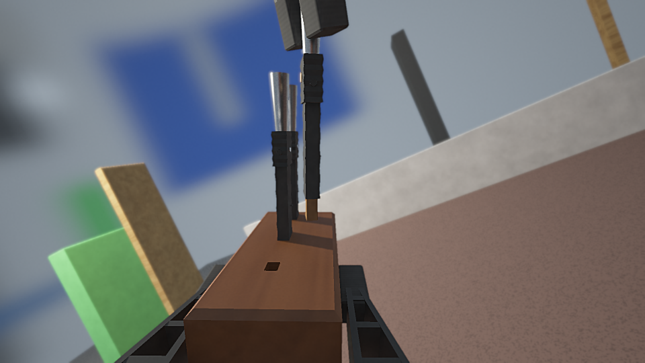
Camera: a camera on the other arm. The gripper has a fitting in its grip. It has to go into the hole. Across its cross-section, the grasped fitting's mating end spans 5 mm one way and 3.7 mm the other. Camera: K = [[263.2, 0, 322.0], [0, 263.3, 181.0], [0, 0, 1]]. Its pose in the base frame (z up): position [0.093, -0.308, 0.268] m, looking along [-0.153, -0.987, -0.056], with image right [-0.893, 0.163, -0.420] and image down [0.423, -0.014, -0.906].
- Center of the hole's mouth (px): (272,266)
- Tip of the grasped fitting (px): (311,218)
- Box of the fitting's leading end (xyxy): [305, 215, 317, 221]
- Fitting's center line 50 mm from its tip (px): (311,58)
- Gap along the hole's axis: 13 mm
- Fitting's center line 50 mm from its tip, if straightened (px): (309,59)
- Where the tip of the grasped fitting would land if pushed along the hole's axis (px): (311,253)
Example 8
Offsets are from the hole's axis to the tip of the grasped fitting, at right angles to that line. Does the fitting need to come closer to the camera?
Yes.
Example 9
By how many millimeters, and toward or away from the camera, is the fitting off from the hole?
7 mm away from the camera.
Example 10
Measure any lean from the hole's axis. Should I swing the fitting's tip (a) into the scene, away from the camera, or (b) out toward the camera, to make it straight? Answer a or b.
b
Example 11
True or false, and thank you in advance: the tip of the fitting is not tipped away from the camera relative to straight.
False
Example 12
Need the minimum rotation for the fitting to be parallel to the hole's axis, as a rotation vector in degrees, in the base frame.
[2, 0, 1]
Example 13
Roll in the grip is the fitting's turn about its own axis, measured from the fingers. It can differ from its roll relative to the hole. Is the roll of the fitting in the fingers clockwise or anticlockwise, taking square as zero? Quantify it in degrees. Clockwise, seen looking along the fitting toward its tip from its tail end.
Can't tell exactly from this view: somewhere between 26 degrees clockwise and 3 degrees anticlockwise. A closer look or another angle would help.
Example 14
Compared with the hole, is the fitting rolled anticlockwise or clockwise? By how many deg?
Hard to tell from this view: somewhere between 0 degrees and 30 degrees anticlockwise. I'd look again from closer, or from another side.
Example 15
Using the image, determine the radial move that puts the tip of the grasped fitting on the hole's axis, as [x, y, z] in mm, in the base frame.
[12.8, 6.2, 4.1]
